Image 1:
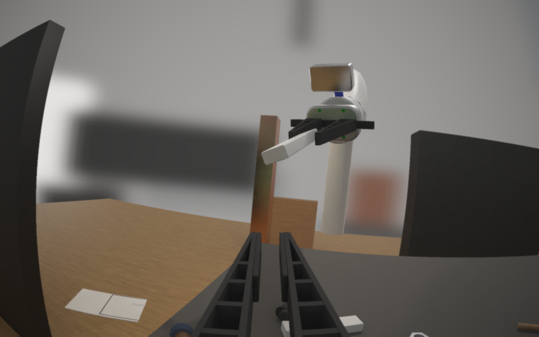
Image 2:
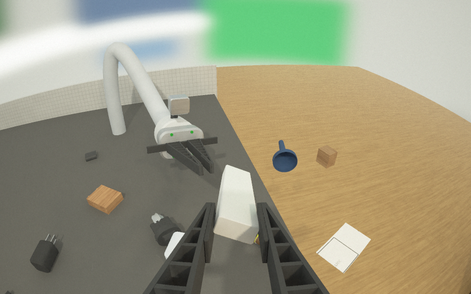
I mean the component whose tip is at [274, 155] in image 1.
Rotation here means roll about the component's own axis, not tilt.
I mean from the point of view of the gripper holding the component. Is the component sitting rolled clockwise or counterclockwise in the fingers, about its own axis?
Clockwise

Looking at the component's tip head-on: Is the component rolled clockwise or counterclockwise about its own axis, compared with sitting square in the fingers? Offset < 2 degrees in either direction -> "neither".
Counterclockwise

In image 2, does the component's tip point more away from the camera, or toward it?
Away

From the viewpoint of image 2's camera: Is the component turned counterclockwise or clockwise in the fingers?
Clockwise
